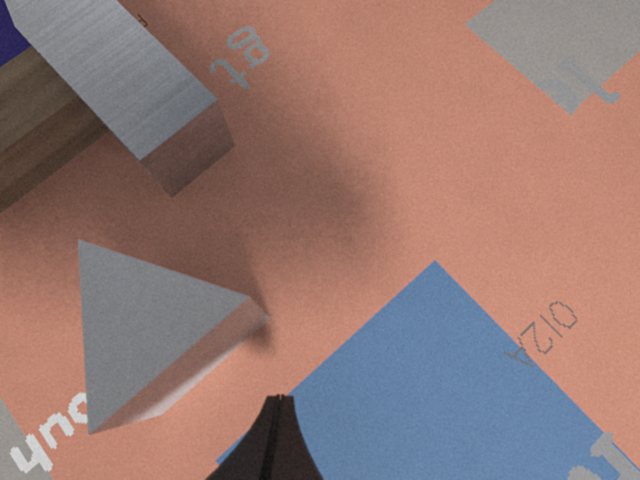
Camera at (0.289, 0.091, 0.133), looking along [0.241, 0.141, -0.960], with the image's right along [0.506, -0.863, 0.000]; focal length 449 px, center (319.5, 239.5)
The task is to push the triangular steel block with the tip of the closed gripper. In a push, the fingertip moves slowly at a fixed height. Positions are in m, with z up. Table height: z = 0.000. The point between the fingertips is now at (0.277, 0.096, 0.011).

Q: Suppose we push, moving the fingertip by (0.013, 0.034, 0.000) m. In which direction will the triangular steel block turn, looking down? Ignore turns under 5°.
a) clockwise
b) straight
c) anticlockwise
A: c
